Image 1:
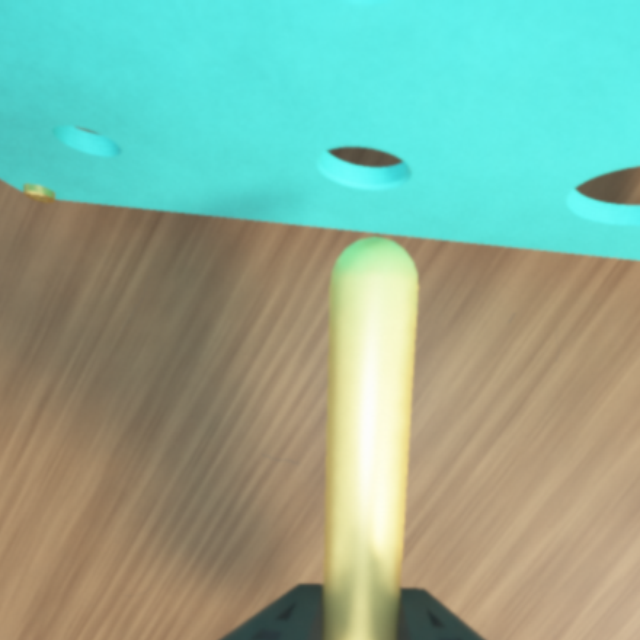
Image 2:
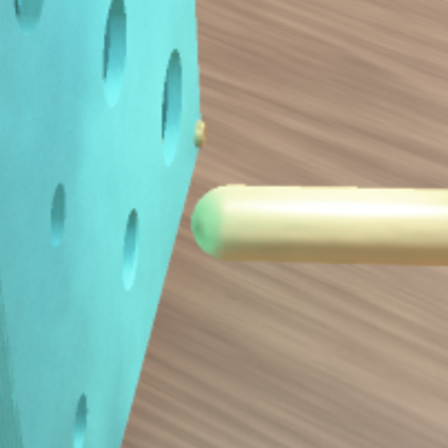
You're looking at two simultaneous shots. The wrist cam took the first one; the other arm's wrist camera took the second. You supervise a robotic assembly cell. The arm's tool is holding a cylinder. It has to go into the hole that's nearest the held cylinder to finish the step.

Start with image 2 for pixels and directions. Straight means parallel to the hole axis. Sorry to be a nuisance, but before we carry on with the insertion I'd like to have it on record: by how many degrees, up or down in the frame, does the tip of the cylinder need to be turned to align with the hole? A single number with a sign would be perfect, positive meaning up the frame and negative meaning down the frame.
+3°
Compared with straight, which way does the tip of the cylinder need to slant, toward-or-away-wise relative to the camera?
Away from the camera
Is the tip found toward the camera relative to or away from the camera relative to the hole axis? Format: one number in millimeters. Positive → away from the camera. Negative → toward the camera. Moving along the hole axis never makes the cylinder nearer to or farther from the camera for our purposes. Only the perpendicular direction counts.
-0.6
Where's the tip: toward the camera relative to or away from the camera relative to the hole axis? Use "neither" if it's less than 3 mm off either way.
neither
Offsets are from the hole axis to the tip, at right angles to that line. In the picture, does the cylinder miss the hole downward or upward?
It misses upward in the picture.
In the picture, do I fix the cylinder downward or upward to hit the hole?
Fix it downward in the picture.
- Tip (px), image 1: (375, 240)
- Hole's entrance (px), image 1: (363, 169)
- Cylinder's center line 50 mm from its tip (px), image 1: (362, 572)
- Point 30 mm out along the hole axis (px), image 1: (342, 380)
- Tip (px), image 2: (192, 222)
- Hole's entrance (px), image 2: (131, 249)
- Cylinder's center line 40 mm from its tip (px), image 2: (430, 227)
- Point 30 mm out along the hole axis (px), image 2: (306, 262)
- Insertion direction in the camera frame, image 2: [-0.98, -0.07, 0.17]
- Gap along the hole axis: 10.3 mm
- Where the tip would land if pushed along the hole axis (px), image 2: (132, 218)
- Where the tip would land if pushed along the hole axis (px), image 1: (384, 157)
